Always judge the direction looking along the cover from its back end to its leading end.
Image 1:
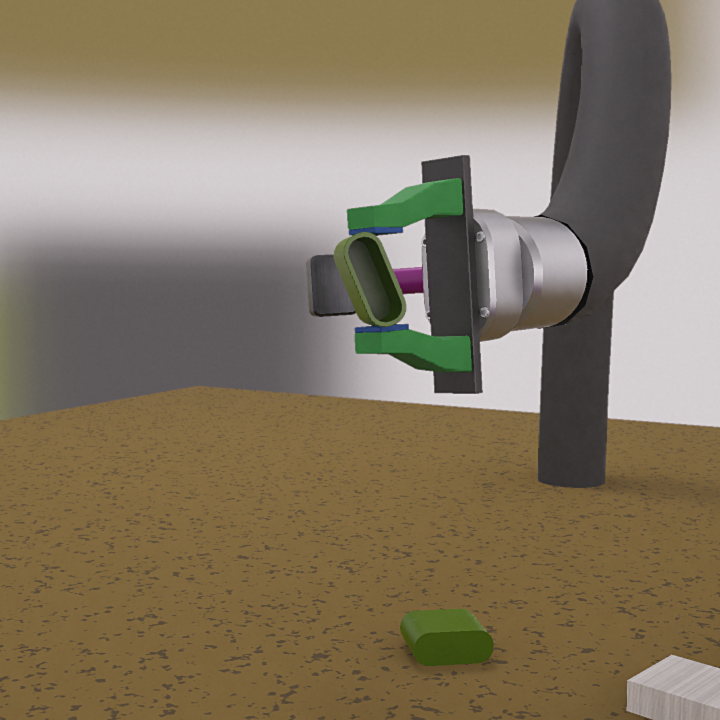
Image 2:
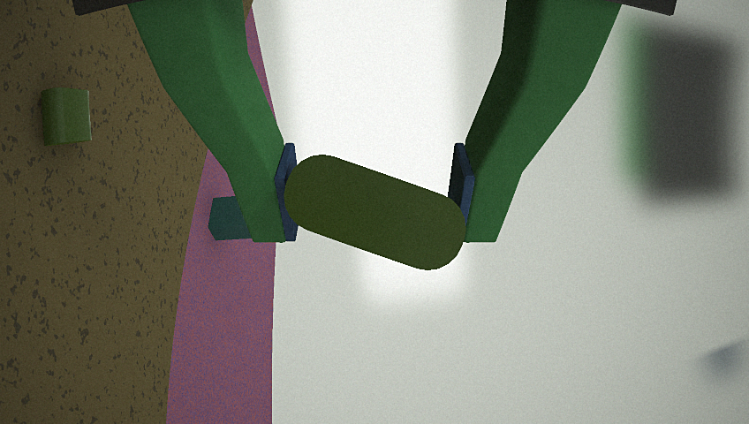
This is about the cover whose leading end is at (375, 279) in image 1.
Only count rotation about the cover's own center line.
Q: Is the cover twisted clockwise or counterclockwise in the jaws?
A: clockwise

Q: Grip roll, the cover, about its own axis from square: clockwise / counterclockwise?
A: clockwise

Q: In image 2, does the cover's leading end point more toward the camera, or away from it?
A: away
